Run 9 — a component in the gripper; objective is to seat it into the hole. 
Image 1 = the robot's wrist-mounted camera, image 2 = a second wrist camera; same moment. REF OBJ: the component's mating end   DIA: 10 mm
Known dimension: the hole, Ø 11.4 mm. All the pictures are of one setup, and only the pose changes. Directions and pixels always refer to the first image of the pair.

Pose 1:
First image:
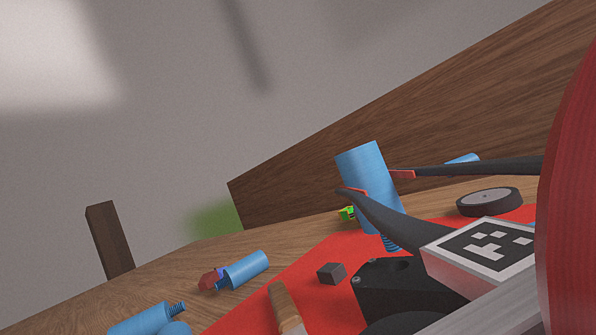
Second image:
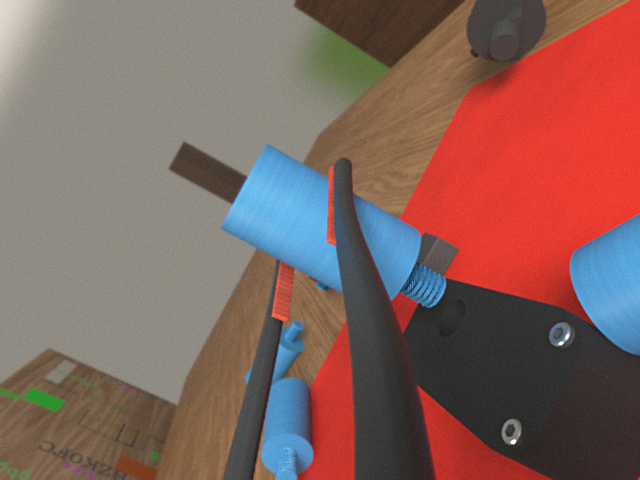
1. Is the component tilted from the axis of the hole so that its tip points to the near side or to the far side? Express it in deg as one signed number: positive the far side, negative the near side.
0

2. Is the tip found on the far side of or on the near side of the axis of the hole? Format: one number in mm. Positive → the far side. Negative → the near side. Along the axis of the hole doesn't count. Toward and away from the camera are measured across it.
3.7

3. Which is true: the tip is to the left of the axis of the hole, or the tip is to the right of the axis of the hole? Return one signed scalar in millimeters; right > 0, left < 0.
1.8

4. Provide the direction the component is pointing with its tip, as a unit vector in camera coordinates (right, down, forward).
[0.37, 0.93, -0.05]

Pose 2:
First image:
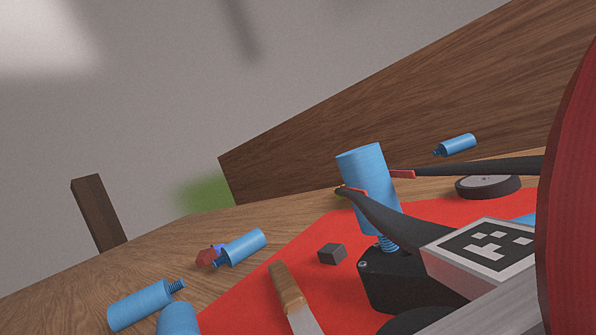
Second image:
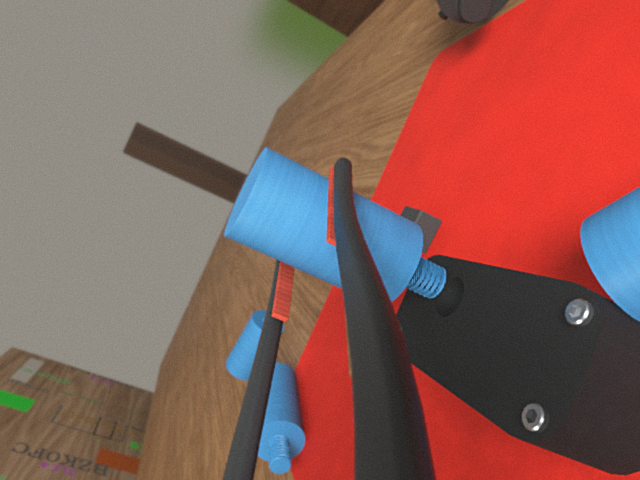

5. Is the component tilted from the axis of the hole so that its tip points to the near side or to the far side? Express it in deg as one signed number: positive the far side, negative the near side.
0

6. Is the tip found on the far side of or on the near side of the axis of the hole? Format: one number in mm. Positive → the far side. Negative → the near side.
6.1

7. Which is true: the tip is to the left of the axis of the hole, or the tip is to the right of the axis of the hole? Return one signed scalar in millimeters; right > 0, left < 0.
-6.6

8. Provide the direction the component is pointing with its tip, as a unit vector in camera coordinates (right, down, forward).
[0.34, 0.94, 0.07]
